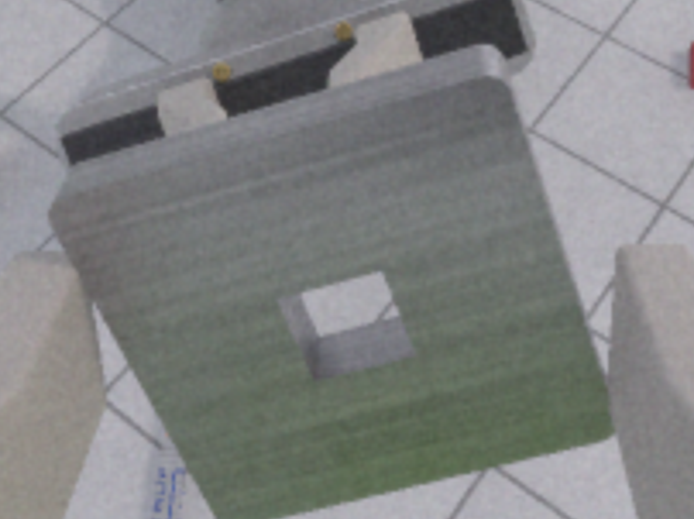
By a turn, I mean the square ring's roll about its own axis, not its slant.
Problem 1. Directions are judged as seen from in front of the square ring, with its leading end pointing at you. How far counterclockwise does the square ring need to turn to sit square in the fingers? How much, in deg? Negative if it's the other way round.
+17
